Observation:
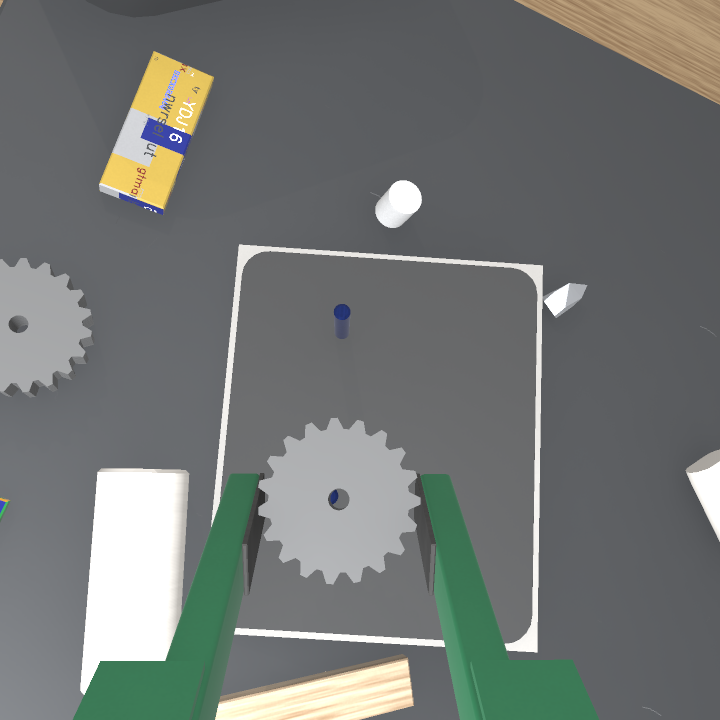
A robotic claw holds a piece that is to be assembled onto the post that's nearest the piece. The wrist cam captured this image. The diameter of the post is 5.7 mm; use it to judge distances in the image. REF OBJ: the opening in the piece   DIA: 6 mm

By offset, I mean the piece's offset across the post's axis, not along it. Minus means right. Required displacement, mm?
3.5 mm

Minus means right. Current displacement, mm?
-3.5 mm

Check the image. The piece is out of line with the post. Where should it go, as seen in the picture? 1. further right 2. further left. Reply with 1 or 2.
2
